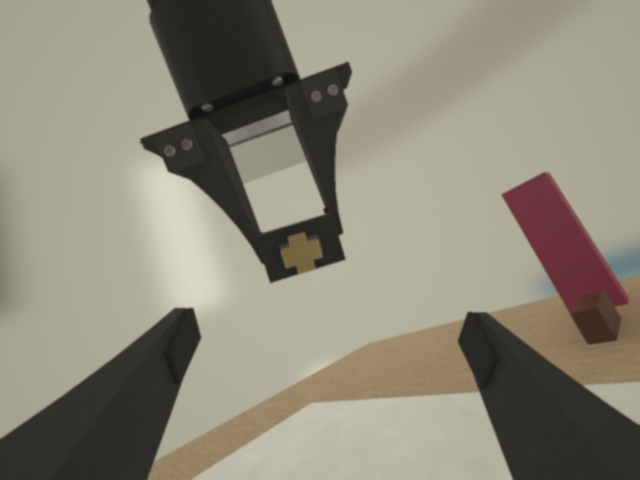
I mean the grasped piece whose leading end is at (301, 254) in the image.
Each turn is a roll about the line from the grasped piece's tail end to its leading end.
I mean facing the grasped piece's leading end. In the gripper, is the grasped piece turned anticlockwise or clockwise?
clockwise
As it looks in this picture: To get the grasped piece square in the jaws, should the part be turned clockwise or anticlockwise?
anticlockwise
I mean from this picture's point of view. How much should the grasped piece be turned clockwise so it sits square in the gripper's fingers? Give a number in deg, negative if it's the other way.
-4
